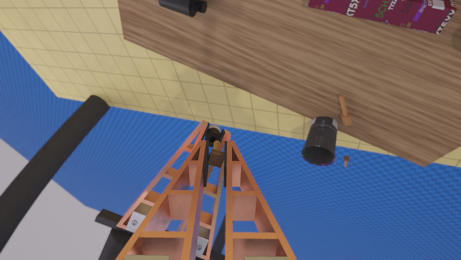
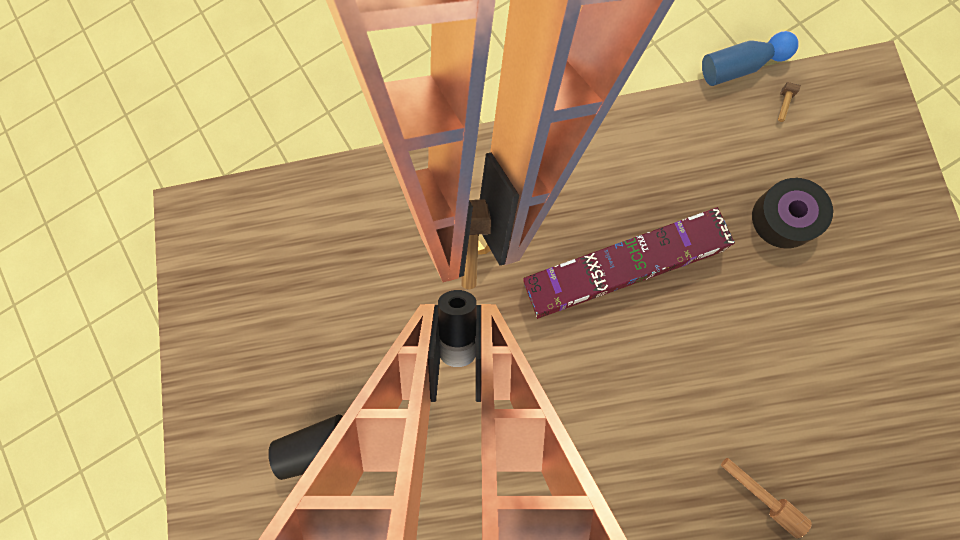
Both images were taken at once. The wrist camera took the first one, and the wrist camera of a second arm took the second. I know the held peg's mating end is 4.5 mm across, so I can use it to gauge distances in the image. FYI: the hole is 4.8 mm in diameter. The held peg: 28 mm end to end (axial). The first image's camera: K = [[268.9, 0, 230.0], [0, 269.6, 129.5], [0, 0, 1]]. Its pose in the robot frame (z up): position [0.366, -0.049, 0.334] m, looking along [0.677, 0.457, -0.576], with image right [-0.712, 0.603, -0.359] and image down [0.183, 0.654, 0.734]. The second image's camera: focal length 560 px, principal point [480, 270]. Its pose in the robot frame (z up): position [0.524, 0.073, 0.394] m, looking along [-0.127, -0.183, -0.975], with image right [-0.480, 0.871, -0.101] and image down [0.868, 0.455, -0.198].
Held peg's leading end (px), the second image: [468, 285]
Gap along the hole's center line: 6 mm
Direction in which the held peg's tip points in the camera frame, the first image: [-0.02, -0.35, 0.94]
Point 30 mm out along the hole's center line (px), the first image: [210, 154]
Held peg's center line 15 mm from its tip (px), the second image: [470, 245]
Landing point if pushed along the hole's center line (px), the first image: [217, 140]
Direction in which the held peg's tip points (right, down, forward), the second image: [-0.04, 0.75, 0.66]
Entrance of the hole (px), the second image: [457, 302]
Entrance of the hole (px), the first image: [212, 139]
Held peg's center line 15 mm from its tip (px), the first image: [216, 151]

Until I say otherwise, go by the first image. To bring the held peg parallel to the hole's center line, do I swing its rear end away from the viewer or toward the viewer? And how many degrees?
4° toward

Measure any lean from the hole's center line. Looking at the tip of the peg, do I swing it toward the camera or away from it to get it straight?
Away
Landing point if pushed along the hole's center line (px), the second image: [468, 300]
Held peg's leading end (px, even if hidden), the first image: [217, 143]
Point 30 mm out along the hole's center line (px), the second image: [456, 218]

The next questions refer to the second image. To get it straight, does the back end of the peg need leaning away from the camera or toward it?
Away from the camera
